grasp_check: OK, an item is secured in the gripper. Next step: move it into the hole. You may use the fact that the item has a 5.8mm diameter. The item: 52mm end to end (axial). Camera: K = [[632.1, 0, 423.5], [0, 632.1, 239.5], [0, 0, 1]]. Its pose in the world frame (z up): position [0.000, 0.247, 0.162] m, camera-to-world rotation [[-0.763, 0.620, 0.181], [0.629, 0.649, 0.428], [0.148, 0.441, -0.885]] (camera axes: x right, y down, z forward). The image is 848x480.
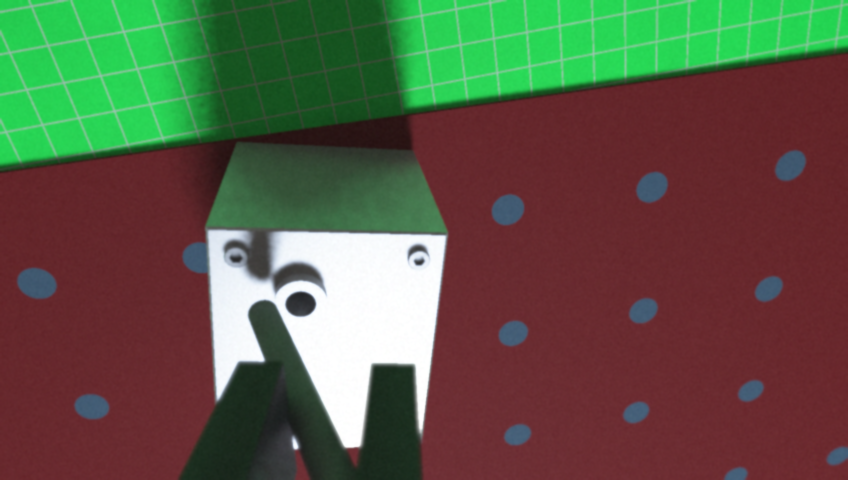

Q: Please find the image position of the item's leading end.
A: (262, 313)
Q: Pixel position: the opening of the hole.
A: (300, 304)
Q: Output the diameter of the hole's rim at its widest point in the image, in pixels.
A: 32
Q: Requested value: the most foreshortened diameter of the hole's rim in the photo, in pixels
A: 27
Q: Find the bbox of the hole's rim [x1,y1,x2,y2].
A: [284, 290, 316, 317]
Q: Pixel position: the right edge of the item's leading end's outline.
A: (278, 312)
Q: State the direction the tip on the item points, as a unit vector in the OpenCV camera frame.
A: [-0.41, -0.35, 0.84]
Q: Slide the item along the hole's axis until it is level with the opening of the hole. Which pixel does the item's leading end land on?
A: (264, 304)
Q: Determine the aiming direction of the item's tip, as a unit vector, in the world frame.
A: [0.25, -0.13, -0.96]
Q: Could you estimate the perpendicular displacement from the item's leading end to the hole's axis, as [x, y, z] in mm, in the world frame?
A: [-4.9, 4.9, 0.0]
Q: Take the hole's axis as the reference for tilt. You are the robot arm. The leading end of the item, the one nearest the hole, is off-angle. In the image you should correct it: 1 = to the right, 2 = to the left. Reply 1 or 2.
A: 1
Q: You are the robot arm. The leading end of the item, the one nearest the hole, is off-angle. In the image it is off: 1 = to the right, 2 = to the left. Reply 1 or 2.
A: 2
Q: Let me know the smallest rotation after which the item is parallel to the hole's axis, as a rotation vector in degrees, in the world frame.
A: [7, 14, 0]
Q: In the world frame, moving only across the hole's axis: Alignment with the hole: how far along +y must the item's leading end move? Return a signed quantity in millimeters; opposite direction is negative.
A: +4.9
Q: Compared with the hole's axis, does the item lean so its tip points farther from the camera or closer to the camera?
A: Farther
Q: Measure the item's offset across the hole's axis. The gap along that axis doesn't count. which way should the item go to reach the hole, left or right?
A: right
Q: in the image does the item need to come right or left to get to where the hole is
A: right
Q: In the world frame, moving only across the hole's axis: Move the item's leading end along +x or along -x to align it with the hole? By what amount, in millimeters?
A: 4.9 mm -x
